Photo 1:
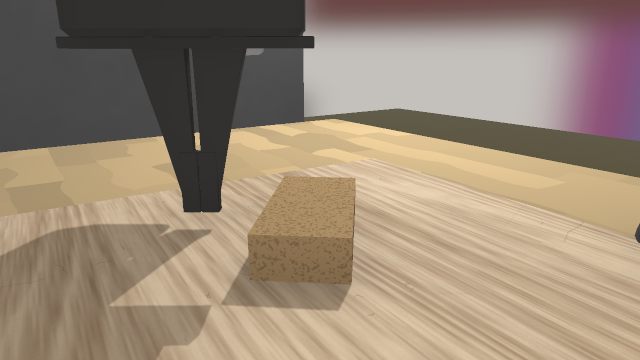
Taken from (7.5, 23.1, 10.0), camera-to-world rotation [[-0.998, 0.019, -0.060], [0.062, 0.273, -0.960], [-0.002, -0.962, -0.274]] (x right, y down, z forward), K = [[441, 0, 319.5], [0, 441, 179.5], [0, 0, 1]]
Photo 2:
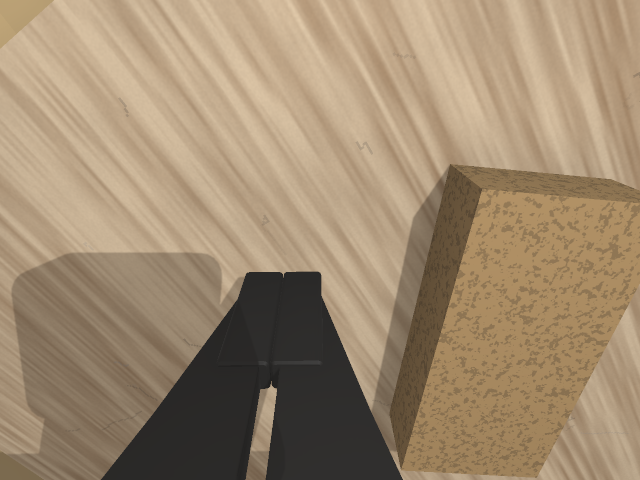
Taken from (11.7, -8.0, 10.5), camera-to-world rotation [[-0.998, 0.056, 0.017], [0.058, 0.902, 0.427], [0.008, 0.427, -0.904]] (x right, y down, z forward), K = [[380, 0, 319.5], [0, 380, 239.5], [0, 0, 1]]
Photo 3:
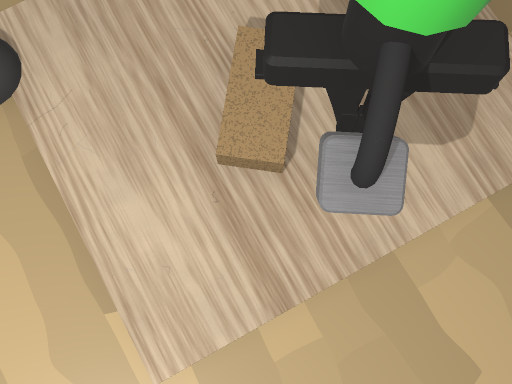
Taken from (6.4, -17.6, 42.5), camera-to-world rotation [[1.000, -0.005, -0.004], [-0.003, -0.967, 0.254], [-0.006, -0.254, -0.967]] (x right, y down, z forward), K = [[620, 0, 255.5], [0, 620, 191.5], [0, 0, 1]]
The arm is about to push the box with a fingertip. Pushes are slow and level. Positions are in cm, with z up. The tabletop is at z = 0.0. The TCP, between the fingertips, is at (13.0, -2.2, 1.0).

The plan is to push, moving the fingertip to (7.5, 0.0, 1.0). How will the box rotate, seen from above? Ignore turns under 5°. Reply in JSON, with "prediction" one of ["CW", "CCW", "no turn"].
{"prediction": "no turn"}

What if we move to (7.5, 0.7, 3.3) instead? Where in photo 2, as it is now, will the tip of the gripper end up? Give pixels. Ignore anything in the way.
(495, 408)
